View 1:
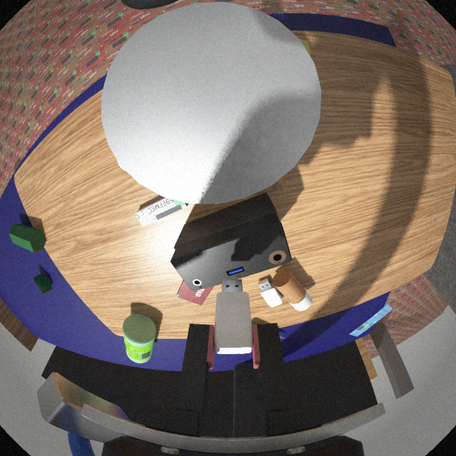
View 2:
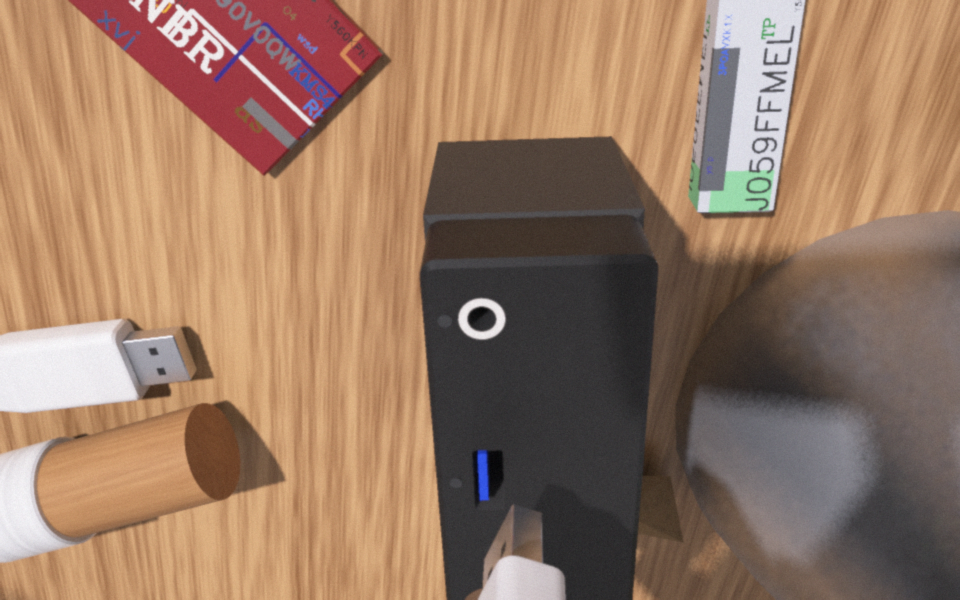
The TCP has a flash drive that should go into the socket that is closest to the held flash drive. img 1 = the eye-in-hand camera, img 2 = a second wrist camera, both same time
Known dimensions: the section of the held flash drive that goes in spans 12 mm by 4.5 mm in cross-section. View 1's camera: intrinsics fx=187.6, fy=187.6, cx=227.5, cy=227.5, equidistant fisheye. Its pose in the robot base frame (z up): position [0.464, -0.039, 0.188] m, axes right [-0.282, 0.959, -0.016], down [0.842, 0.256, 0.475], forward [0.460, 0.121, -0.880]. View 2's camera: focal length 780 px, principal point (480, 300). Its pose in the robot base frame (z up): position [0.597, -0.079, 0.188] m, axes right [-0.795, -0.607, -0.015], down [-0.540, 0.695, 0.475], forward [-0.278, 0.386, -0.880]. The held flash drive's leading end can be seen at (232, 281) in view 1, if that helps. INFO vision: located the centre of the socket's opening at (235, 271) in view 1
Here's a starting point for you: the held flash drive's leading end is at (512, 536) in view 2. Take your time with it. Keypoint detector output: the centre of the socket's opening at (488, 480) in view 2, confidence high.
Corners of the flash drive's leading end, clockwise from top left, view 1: (222, 279), (241, 278), (241, 283), (222, 284)
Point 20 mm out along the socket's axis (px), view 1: (235, 293)
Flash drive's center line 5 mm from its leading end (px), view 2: (512, 562)
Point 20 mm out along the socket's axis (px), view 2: (487, 579)
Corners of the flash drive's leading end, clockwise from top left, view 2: (512, 502), (542, 511), (512, 567), (483, 559)
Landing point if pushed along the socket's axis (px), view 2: (510, 475)
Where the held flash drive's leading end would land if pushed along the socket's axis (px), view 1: (232, 268)
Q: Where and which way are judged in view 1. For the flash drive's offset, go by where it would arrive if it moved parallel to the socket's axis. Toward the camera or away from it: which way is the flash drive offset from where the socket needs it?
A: Toward
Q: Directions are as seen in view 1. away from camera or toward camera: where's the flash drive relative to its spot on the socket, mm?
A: toward camera, 3 mm
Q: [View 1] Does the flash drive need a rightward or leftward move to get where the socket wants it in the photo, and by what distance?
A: Rightward, 2 mm
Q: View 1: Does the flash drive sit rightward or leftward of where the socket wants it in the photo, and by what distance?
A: Leftward, 2 mm
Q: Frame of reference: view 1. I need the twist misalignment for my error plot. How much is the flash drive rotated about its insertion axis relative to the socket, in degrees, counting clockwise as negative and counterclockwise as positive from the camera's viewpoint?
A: -22°
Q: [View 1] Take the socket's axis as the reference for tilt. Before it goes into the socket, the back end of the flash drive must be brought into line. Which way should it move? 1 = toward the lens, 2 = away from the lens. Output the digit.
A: 1
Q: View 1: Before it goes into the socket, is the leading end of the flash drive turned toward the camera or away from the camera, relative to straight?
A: toward
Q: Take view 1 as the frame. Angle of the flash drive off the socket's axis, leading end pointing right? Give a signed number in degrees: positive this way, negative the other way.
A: -1
